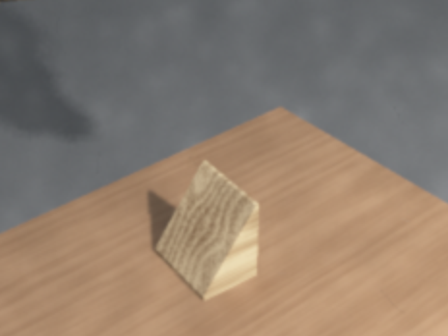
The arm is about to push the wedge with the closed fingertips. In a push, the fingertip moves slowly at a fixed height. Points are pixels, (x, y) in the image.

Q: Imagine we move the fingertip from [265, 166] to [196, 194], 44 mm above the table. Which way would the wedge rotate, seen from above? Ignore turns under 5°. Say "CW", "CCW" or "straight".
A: CCW
